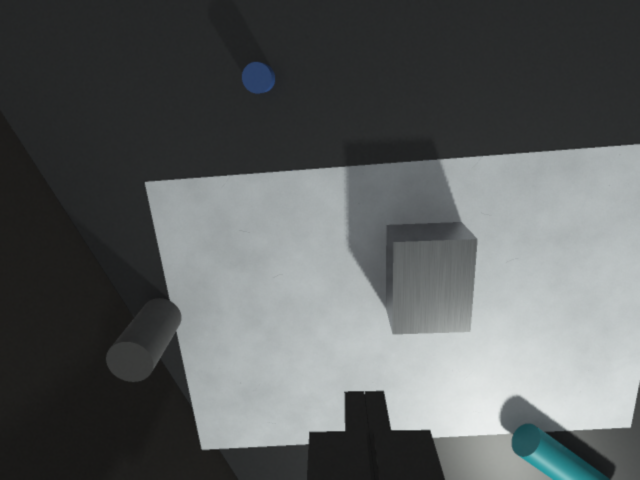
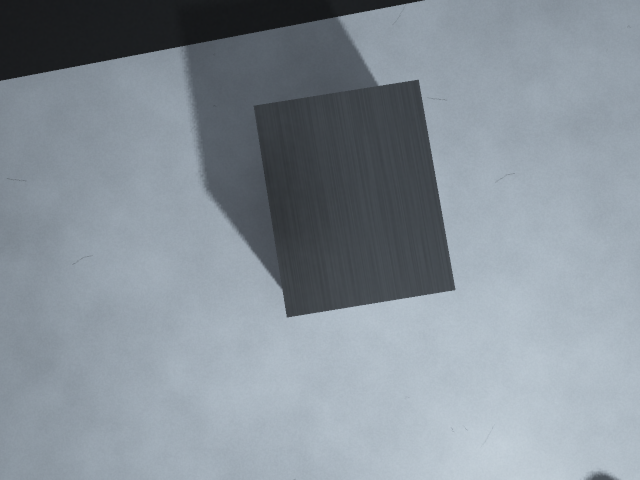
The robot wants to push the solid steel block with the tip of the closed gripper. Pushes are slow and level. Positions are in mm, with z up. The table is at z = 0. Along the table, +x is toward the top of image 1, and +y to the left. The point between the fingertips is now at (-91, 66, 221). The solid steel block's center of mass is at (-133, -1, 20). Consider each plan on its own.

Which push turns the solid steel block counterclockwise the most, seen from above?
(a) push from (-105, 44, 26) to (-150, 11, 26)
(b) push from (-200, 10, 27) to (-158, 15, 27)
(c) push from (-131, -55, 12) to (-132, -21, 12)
(a)

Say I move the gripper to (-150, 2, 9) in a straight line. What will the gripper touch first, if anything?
The solid steel block

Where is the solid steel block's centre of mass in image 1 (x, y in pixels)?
(427, 277)

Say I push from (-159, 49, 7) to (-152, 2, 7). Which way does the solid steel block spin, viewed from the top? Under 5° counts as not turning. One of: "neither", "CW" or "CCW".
CCW

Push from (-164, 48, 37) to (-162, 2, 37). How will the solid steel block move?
It slides, and turns counterclockwise by about 30° (seen from above).

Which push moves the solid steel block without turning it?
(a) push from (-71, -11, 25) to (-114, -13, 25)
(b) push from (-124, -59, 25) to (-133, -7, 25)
(b)
